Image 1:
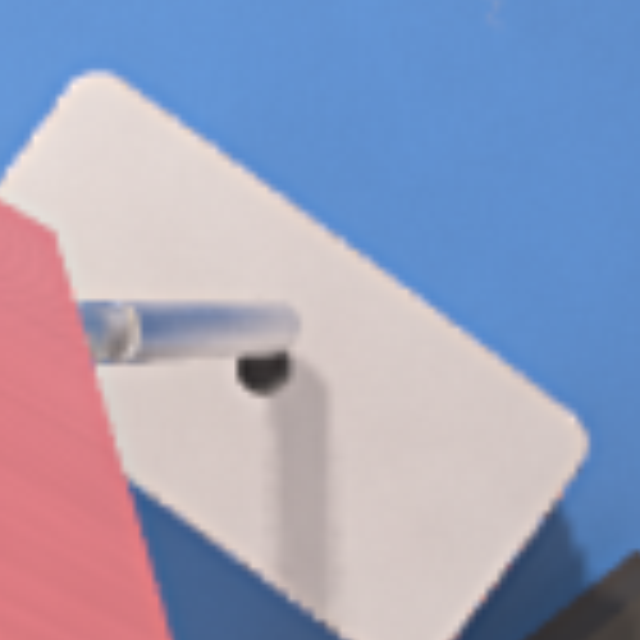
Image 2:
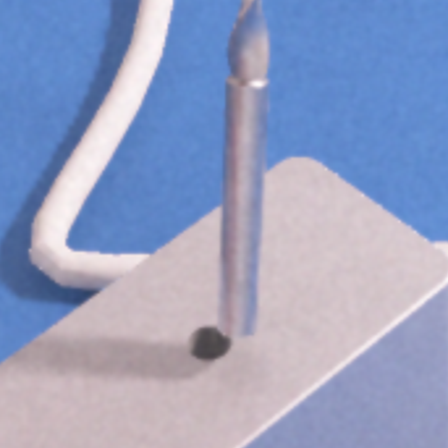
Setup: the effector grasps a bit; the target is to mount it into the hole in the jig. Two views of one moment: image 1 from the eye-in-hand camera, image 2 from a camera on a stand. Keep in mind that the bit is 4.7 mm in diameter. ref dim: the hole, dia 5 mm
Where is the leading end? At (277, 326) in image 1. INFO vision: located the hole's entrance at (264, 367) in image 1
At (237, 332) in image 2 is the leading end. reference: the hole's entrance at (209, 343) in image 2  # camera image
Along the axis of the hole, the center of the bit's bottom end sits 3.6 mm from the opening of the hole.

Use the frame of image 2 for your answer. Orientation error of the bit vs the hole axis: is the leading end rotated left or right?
left

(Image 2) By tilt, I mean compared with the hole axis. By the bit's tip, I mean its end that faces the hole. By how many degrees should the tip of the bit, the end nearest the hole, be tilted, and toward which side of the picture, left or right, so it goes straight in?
7.2° to the right

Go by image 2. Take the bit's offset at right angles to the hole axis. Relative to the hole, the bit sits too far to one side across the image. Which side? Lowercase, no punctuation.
right

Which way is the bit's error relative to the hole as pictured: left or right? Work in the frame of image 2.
Right

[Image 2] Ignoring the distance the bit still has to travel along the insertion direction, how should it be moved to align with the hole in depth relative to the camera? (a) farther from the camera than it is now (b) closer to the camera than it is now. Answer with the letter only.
a

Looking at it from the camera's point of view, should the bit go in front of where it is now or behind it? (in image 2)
behind

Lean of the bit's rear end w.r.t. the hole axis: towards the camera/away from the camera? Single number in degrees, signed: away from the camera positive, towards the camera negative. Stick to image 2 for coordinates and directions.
+26.4
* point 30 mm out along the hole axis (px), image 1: (284, 385)
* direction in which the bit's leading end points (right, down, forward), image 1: [0.57, -0.01, 0.82]
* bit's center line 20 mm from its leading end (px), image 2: (244, 160)
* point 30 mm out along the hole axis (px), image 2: (189, 156)
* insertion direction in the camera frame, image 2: [0.03, 0.76, 0.65]
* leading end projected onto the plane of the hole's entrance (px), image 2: (239, 353)
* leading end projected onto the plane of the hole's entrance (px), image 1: (275, 325)
